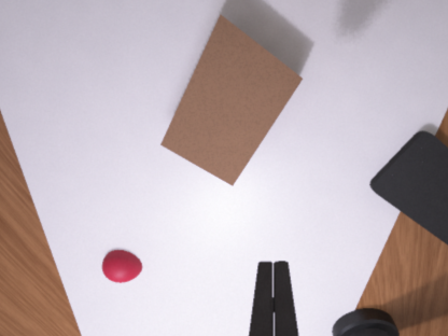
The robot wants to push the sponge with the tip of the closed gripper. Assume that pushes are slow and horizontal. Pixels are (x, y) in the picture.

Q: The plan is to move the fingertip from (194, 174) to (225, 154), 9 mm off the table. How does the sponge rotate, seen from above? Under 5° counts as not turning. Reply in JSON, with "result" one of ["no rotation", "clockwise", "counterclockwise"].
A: {"result": "counterclockwise"}
